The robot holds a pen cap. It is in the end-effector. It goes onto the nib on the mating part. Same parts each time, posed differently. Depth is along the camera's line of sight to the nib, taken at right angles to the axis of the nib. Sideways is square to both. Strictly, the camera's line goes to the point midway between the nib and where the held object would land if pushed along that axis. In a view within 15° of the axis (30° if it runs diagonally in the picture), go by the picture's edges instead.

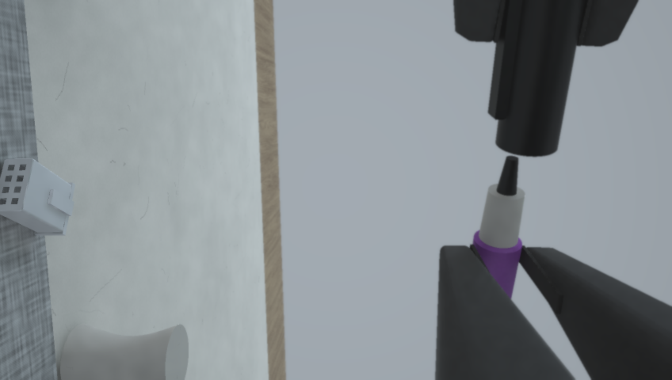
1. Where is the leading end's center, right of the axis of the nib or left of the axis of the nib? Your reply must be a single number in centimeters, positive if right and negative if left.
+0.22
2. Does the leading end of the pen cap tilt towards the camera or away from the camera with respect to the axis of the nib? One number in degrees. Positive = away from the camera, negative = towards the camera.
-1
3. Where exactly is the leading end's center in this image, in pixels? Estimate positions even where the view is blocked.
[525, 146]
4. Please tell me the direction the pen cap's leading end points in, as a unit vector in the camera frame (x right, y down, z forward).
[0.01, 0.90, 0.43]

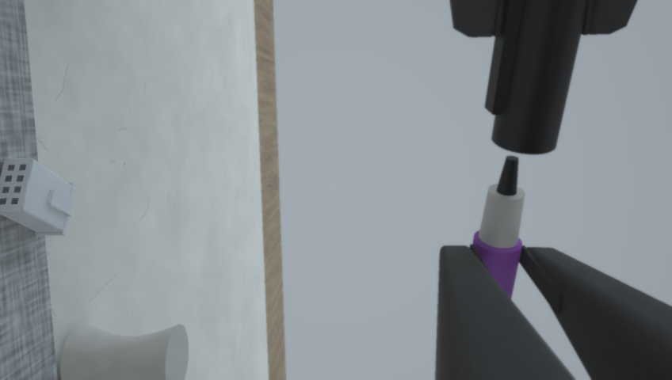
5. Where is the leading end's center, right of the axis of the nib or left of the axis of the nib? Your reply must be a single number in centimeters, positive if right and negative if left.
+0.16
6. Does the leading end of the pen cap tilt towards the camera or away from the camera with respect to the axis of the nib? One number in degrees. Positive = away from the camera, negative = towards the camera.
0
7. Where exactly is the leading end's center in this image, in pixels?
[523, 142]
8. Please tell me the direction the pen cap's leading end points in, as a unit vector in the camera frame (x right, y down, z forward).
[-0.02, 0.89, 0.45]

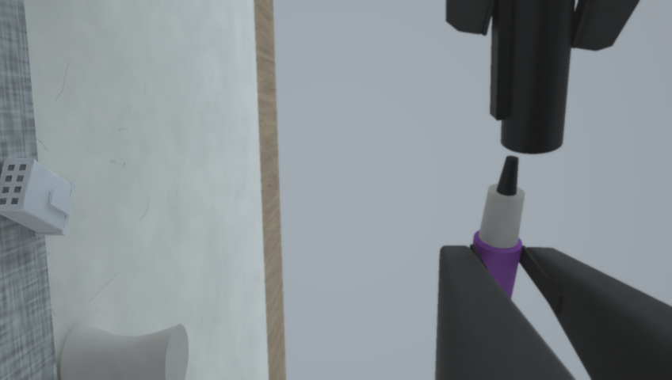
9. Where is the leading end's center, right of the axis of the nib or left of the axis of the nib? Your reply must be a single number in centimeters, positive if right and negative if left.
+0.32
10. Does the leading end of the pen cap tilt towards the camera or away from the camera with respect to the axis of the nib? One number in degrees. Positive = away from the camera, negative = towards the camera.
+3
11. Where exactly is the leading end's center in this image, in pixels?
[531, 142]
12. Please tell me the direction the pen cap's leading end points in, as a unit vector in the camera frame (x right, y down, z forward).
[0.11, 0.88, 0.45]

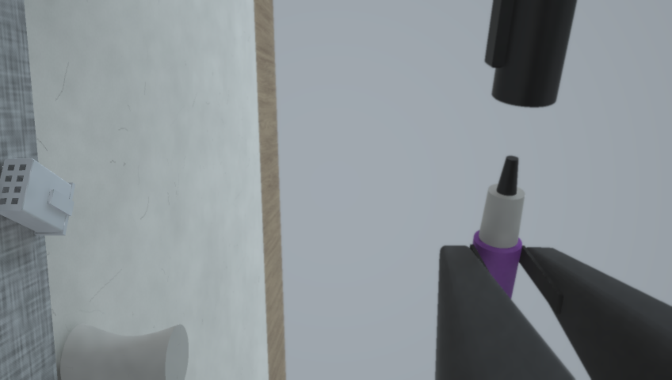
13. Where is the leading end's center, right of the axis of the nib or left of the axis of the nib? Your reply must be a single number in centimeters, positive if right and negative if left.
0.00
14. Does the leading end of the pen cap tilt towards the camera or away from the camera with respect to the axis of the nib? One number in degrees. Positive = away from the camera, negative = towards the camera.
0
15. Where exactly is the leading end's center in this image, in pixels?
[523, 98]
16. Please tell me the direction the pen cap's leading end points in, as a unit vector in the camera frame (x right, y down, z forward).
[-0.02, 0.89, 0.45]

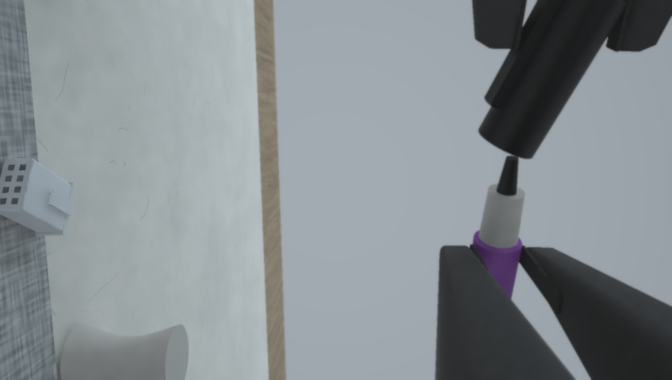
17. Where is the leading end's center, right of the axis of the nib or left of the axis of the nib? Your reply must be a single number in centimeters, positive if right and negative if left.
-0.21
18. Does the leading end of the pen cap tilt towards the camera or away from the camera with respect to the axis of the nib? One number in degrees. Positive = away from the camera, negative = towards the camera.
-8
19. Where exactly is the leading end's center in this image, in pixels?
[504, 144]
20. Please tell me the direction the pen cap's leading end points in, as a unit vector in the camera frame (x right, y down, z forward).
[-0.38, 0.83, 0.41]

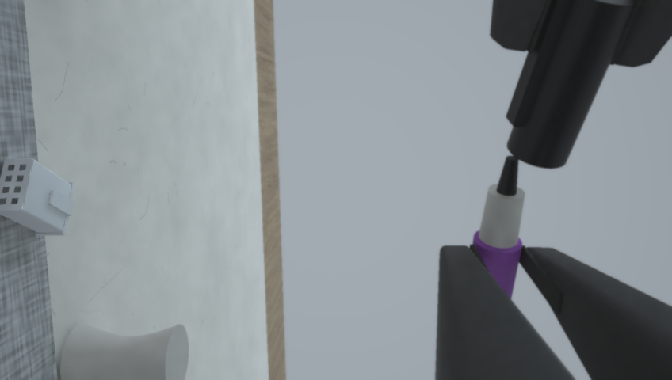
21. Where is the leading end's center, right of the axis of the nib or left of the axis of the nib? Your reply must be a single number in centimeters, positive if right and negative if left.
+0.45
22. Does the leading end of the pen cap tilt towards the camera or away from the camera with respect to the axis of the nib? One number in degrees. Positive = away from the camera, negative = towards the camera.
+4
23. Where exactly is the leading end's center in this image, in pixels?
[535, 153]
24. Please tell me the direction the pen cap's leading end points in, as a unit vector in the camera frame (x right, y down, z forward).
[-0.13, 0.82, 0.55]
